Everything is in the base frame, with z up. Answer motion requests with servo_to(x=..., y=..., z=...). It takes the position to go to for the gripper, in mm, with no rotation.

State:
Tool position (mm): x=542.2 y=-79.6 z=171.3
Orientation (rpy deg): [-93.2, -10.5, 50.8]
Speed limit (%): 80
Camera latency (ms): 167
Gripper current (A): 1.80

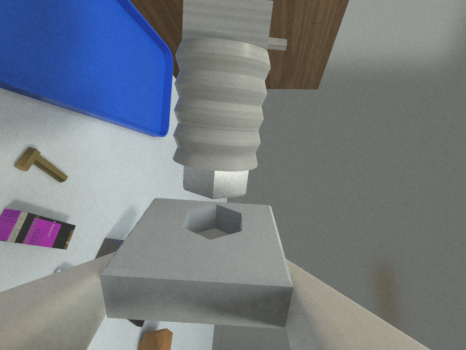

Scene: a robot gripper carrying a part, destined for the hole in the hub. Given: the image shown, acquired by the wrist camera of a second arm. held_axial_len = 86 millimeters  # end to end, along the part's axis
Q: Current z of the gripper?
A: 171.3 mm
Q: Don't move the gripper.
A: servo_to(x=542.2, y=-79.6, z=171.3)
